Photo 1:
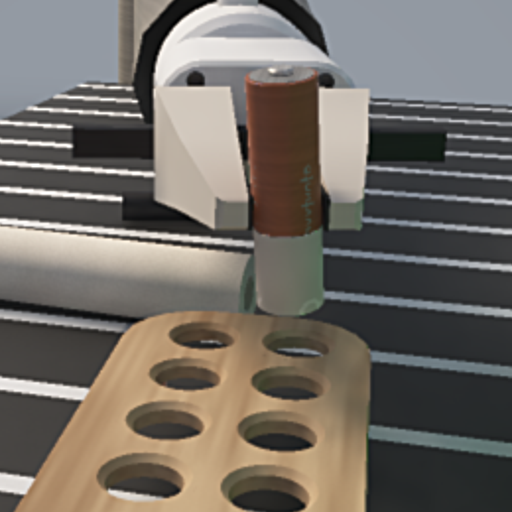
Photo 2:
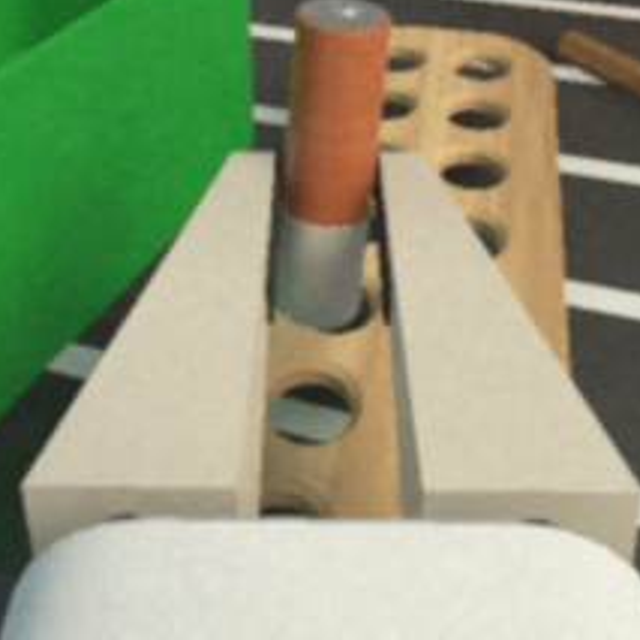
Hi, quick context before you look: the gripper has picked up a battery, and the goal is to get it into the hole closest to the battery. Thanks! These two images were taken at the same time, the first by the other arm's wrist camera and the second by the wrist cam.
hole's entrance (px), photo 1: x=290, y=382
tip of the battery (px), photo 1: x=290, y=302
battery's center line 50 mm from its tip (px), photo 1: x=281, y=73
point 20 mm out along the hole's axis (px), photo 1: x=295, y=298
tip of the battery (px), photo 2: x=315, y=300
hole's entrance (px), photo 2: x=309, y=399
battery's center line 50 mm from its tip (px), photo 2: x=344, y=13
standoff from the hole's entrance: 19.8 mm
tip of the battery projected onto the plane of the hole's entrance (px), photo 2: x=316, y=391
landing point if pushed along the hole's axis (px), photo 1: x=286, y=385
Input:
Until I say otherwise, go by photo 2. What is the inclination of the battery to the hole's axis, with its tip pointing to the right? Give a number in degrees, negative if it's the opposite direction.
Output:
-6
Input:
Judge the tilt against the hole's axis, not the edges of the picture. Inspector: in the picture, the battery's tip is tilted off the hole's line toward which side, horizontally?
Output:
Left
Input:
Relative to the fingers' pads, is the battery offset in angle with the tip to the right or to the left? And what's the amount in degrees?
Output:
left, 5 degrees
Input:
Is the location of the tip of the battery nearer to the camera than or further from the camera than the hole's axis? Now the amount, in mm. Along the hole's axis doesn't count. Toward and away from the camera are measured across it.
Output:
further, 1.5 mm
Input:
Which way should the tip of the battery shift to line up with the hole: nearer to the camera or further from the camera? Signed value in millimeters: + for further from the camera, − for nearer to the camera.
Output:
-1.5
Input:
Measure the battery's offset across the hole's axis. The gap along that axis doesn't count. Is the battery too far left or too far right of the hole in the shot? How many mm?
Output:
Right, 1.2 mm
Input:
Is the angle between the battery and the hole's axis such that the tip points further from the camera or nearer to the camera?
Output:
nearer
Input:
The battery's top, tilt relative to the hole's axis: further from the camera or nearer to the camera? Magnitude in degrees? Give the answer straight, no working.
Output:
further, 6 degrees
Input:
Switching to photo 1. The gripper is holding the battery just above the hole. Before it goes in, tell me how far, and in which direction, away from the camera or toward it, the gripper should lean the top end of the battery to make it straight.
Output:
7 degrees, away from the camera
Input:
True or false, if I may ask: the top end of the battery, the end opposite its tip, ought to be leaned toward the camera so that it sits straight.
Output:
False
